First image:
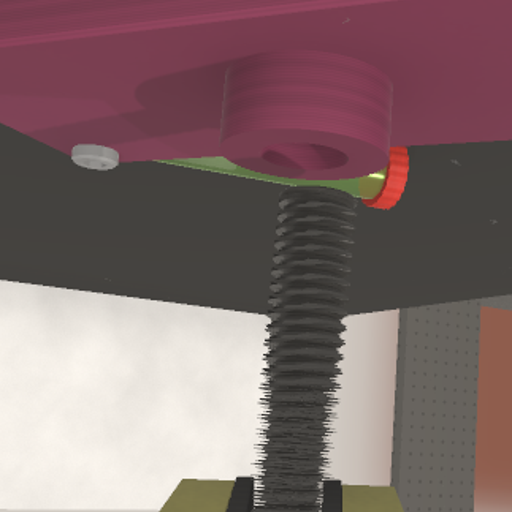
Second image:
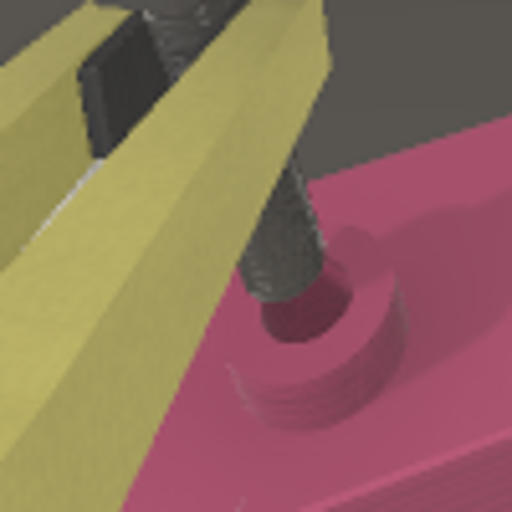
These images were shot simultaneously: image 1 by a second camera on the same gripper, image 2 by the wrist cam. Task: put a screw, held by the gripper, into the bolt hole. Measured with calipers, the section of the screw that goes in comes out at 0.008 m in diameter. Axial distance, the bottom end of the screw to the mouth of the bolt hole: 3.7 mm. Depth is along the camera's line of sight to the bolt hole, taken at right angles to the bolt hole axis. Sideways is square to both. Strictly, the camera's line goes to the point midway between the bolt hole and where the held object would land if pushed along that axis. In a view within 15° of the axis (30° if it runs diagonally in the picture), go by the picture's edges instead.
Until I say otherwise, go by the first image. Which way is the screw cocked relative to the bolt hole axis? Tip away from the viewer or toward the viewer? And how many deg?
2 deg away
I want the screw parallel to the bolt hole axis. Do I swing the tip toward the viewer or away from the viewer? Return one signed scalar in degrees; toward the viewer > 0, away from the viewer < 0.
2
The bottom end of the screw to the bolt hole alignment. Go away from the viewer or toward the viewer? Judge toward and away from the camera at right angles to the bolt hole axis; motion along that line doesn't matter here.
toward
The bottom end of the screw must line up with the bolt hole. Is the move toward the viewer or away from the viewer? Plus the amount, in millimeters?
1.0 mm toward
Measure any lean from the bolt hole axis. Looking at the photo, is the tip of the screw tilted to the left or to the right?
To the right.
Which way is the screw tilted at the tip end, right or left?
Right
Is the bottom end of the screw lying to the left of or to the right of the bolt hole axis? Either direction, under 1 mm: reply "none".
right
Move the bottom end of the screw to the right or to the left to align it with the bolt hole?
left
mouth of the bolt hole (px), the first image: (304, 156)
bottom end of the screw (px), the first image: (318, 196)
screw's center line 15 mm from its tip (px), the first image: (304, 347)
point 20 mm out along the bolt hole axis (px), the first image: (289, 360)
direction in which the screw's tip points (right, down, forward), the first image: [0.09, -0.98, 0.20]
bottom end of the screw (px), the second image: (285, 266)
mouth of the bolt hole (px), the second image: (307, 299)
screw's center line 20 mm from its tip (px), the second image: (238, 129)
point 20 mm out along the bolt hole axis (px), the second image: (258, 160)
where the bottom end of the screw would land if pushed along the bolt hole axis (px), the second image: (293, 290)
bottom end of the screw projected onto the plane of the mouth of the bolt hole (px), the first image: (321, 161)
